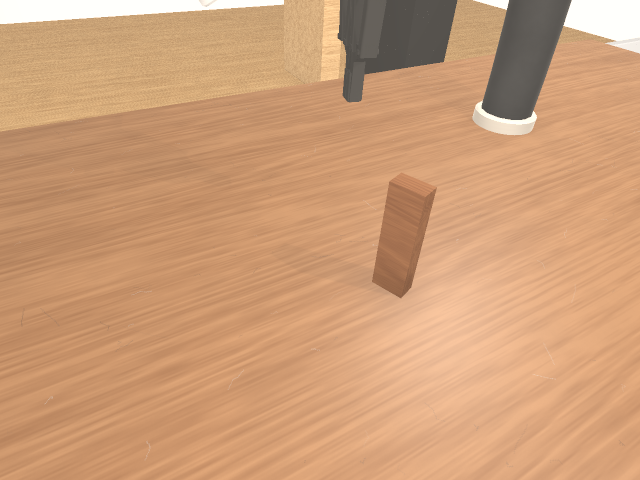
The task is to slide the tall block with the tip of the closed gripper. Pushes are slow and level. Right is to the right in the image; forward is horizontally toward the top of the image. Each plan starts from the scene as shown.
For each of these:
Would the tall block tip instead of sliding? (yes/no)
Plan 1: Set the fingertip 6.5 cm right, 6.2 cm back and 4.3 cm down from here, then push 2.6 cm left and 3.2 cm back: yes
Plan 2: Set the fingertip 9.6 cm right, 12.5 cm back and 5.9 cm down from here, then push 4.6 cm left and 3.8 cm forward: yes
